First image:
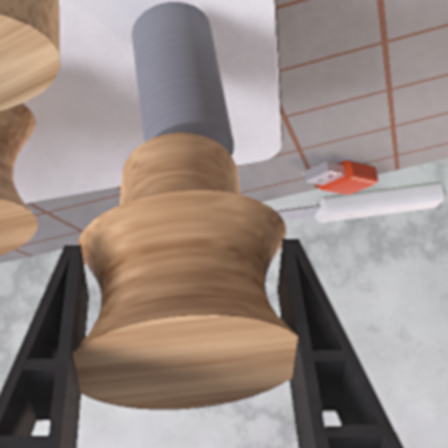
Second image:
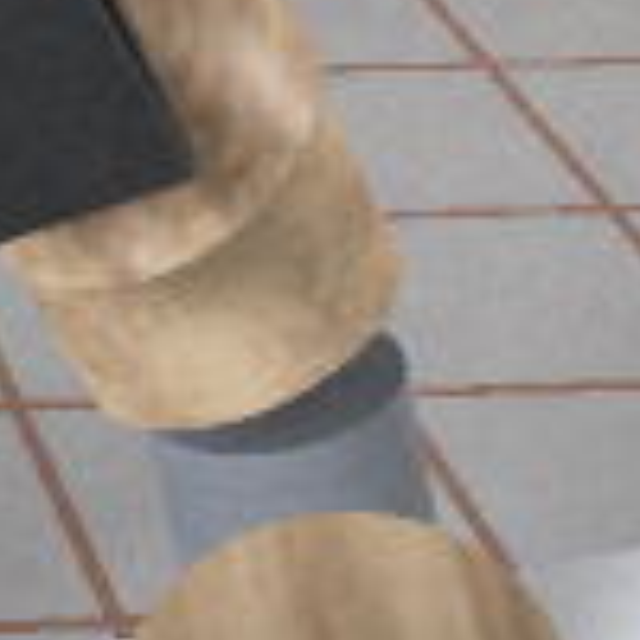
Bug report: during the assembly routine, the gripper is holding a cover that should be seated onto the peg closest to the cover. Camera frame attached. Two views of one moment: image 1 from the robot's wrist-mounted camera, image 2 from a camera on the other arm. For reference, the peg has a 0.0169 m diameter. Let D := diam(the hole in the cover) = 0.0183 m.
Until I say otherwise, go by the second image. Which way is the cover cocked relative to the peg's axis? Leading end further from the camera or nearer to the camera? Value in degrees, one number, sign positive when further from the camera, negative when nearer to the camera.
+3.9

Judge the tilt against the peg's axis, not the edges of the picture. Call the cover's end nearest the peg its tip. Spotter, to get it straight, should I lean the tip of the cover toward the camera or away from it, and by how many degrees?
Toward the camera, 3.9°

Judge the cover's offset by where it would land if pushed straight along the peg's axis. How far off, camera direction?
2.6 mm too close to the camera.

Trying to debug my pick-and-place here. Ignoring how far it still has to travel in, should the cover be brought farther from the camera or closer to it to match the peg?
Farther

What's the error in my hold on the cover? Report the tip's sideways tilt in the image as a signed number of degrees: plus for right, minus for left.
12.3°

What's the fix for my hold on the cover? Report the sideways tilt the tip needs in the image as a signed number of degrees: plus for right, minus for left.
-12.3°
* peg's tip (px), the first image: [190, 151]
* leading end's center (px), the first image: [180, 178]
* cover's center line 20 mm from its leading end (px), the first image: [182, 258]
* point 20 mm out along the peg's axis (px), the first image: [204, 241]
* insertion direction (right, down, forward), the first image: [-0.13, -0.82, 0.56]
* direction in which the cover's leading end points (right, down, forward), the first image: [-0.03, -0.69, 0.72]
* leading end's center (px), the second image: [241, 321]
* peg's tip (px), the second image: [273, 383]
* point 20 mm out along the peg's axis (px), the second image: [214, 112]
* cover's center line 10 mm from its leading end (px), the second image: [178, 199]
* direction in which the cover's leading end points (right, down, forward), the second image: [0.49, 0.76, 0.42]
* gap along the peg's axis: 6.5 mm
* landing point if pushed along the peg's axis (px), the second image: [260, 407]
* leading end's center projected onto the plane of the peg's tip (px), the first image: [176, 150]

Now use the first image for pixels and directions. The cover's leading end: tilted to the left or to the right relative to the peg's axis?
right

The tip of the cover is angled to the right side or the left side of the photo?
It is angled to the right side.
